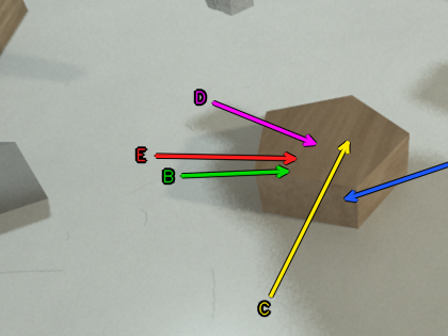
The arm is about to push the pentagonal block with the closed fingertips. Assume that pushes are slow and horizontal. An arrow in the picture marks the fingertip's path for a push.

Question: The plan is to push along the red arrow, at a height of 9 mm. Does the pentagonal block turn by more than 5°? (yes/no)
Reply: no
